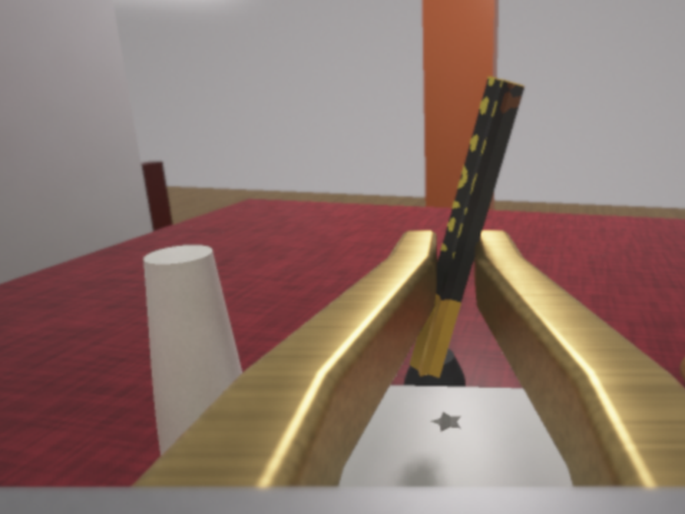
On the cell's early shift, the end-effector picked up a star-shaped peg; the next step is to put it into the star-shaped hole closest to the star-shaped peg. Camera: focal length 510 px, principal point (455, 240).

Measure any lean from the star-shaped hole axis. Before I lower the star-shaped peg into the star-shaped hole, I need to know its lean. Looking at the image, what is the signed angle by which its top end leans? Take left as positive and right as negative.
-15°
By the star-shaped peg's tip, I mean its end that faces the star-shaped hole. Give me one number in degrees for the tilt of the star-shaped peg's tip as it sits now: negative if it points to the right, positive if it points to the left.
+15°
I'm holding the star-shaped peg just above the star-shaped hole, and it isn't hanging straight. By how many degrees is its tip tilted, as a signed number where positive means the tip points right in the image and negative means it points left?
-15°
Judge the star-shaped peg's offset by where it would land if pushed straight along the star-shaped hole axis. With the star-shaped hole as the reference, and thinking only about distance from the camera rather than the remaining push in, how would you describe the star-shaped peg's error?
Further from the camera than the target
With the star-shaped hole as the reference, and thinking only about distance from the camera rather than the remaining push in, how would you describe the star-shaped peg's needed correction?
Closer to the camera
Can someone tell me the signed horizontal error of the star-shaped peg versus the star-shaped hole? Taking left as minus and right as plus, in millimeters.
-6 mm
